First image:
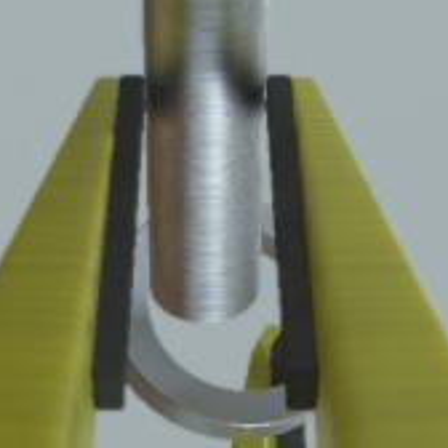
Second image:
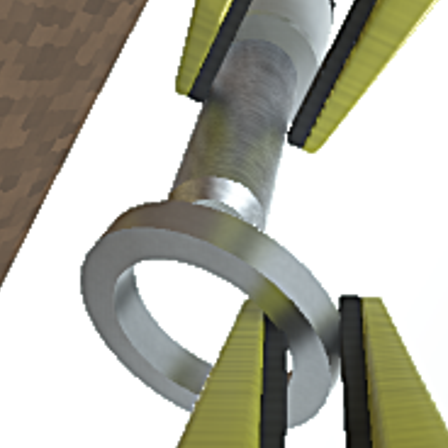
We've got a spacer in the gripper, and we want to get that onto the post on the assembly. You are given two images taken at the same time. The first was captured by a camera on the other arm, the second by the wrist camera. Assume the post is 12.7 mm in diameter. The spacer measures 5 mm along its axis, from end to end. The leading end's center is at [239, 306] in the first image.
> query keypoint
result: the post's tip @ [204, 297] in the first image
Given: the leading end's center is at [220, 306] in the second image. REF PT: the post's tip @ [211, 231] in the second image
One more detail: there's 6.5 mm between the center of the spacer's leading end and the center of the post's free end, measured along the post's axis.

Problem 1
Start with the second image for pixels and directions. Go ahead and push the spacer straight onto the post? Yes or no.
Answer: No. Swing the spacer's back end 16 degrees to the right and 18 degrees toward the viewer, pivoting on its leading end. Move the spacer 6 mm toward the viewer. Then slide it straight on.
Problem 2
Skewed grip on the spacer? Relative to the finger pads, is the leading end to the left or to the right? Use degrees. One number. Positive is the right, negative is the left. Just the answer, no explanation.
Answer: +24
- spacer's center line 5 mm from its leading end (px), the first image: [230, 322]
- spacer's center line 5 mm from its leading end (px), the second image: [201, 335]
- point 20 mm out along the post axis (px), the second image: [184, 324]
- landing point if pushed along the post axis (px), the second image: [228, 277]
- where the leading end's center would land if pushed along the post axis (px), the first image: [240, 268]
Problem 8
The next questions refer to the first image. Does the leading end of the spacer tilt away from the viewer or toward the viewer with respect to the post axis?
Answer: toward
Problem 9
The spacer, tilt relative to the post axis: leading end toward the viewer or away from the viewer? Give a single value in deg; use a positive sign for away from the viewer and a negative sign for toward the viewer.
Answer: -20
